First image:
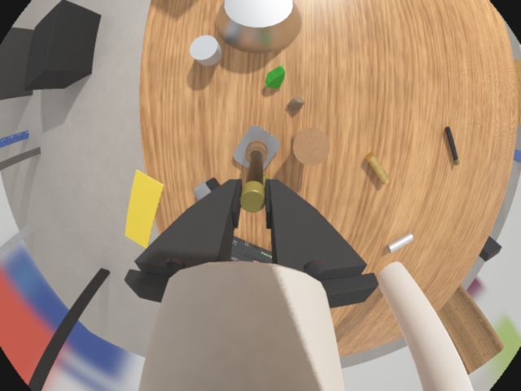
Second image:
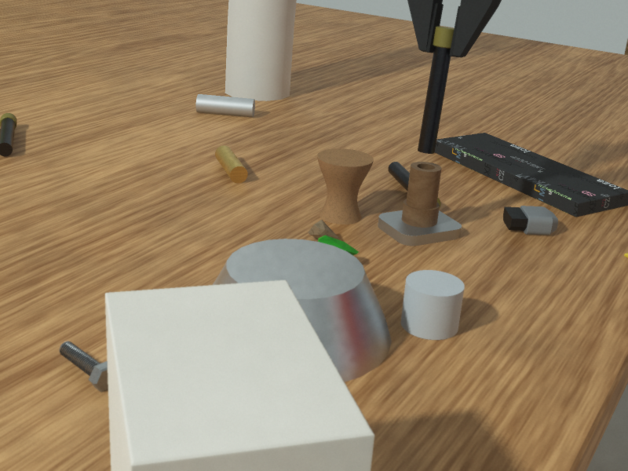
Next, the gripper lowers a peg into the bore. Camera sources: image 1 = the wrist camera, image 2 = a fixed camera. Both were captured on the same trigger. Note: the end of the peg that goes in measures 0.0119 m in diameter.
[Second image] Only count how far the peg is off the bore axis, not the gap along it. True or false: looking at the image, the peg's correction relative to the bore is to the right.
True
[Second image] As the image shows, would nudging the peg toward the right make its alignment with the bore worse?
No
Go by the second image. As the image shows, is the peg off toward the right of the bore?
No
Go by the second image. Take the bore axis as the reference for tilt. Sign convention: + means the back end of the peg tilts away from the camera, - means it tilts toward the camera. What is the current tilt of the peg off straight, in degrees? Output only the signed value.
+5
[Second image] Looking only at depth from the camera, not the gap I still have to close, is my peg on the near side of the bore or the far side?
It's on the near side.
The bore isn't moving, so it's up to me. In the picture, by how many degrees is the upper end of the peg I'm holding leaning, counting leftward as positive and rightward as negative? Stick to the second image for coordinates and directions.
-2°
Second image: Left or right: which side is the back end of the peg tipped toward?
Right
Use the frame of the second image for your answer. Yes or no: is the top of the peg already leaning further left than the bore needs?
no
